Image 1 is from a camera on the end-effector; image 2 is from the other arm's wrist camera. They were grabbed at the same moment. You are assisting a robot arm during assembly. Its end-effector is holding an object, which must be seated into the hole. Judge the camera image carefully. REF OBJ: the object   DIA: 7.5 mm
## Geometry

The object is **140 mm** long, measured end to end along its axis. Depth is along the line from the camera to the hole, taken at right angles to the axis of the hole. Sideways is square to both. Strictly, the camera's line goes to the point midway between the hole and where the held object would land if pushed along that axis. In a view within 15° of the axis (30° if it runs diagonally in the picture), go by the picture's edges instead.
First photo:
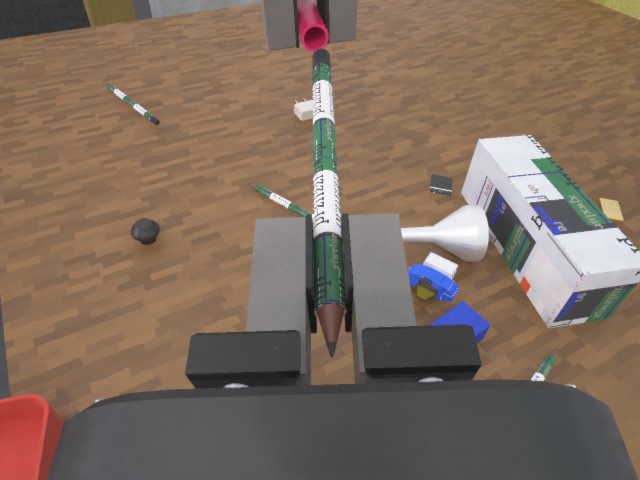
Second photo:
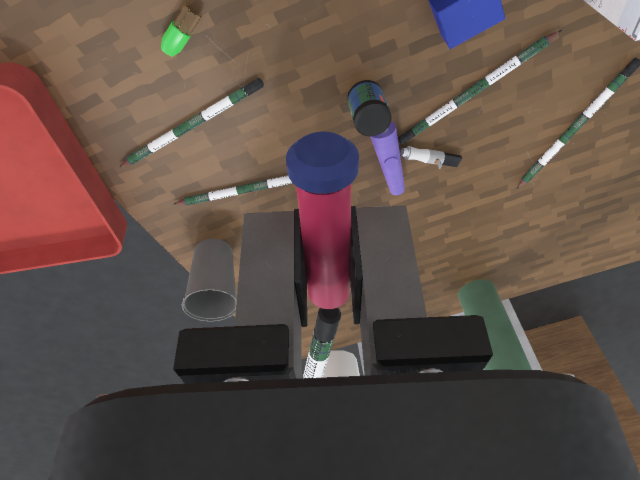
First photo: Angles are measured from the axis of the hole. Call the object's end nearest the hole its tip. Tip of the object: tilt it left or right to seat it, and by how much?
Left by 9°

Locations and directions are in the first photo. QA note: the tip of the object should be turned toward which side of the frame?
Left

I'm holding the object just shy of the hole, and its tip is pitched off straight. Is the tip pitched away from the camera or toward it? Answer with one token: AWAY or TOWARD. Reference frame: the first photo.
AWAY

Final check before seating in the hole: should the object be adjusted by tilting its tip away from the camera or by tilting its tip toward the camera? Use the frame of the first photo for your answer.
It should be adjusted by tilting its tip 4° toward the camera.

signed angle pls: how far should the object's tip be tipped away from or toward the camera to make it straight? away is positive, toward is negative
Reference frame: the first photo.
-4°

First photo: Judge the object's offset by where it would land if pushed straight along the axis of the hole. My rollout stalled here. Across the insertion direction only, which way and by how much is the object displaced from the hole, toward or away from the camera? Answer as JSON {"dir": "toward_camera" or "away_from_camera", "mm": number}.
{"dir": "away_from_camera", "mm": 1.3}

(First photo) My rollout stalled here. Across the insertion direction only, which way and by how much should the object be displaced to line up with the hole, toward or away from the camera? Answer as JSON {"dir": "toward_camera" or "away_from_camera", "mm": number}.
{"dir": "toward_camera", "mm": 1.3}

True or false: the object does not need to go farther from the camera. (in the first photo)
True
